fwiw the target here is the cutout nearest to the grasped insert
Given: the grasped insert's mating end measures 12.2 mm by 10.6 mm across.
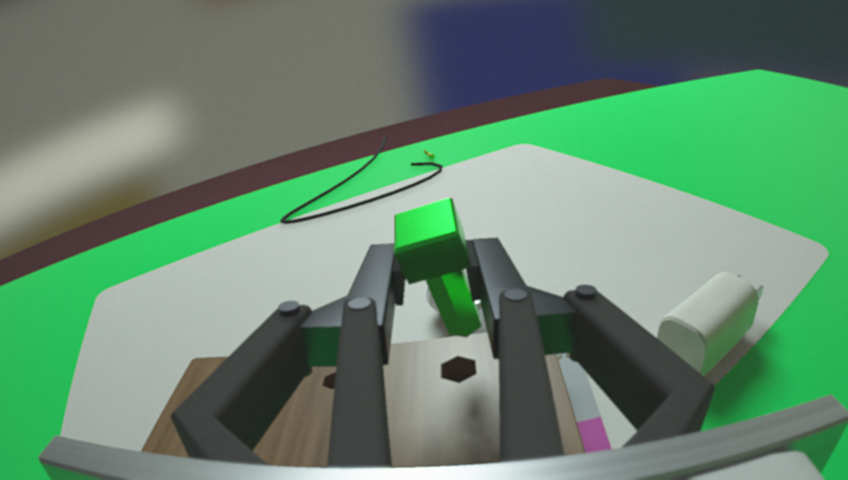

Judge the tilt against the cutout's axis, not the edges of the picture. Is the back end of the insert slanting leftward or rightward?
It slants leftward.

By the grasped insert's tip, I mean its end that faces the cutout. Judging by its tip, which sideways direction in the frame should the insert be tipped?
Left

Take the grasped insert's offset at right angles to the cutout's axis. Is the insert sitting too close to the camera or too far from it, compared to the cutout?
Too far

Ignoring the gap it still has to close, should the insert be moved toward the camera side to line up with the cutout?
Yes

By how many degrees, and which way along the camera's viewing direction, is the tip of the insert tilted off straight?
10.2° away from the camera

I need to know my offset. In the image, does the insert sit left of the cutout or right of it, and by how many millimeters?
Right of it, 4.1 mm
